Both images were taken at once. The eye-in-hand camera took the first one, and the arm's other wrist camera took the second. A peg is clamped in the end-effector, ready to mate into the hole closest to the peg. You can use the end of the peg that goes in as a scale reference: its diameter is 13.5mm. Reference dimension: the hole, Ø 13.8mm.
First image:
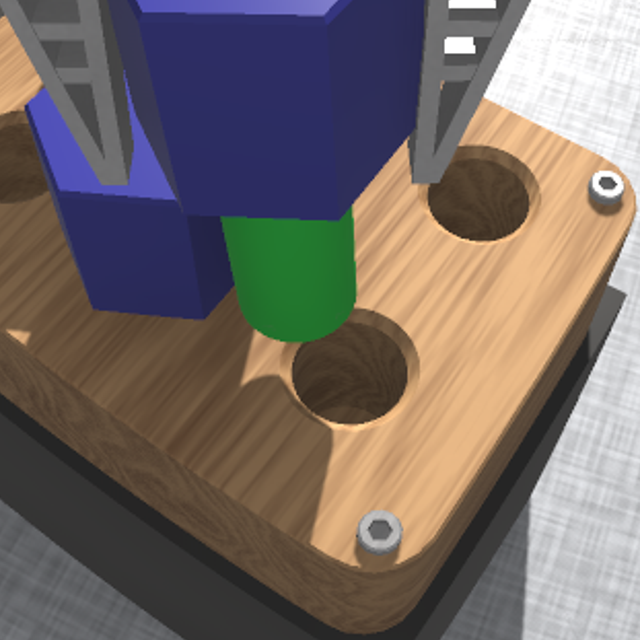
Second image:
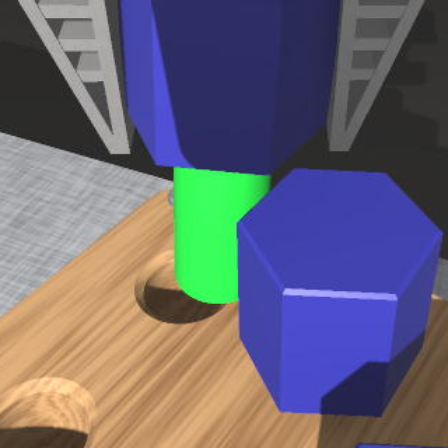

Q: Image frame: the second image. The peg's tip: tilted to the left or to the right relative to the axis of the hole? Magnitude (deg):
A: left, 3 degrees
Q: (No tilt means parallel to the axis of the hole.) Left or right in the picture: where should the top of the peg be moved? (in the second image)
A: Left
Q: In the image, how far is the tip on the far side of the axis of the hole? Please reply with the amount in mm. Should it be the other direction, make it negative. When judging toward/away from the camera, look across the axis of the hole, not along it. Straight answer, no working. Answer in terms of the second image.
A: -5.8
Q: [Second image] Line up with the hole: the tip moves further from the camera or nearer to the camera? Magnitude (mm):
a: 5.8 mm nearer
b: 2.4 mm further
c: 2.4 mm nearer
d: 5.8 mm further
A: d
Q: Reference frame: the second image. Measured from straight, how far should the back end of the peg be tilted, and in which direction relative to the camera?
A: 2°, away from the camera
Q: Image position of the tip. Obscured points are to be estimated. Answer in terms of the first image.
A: (297,295)
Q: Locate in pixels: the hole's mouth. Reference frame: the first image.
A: (350,367)
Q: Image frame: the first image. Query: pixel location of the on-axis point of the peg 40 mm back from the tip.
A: (266,40)
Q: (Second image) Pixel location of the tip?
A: (219,272)
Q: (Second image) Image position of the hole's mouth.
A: (185,283)
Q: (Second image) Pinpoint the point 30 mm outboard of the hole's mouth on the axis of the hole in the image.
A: (173,136)
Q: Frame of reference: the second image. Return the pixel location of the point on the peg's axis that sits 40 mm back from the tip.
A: (227,49)
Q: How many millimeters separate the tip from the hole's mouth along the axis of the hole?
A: 7.9 mm
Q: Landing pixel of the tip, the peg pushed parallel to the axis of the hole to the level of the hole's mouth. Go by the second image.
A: (220,307)
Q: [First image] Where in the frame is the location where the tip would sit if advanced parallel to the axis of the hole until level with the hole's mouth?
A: (298,329)
